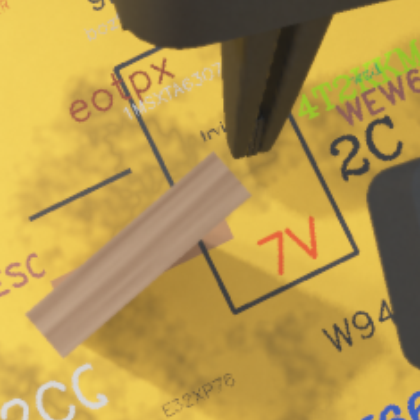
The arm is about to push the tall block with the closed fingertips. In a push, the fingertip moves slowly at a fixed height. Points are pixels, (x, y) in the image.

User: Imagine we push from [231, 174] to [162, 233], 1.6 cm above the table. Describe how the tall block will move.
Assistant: It slides along with almost no turn.
